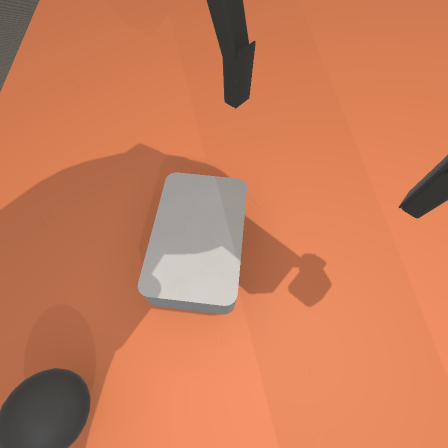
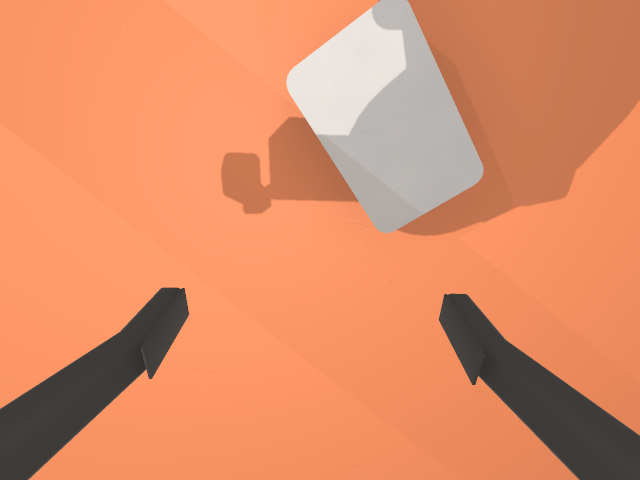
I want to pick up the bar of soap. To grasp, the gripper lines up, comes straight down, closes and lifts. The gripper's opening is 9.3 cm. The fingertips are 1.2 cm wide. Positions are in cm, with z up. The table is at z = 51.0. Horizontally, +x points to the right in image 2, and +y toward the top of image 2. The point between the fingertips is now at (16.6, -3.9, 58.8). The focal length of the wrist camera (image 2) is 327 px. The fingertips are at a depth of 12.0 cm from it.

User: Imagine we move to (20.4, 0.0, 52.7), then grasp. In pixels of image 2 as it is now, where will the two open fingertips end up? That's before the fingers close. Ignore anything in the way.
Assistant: (299, 159) and (489, 164)

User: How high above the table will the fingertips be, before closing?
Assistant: 1.7 cm

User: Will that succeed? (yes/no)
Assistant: yes
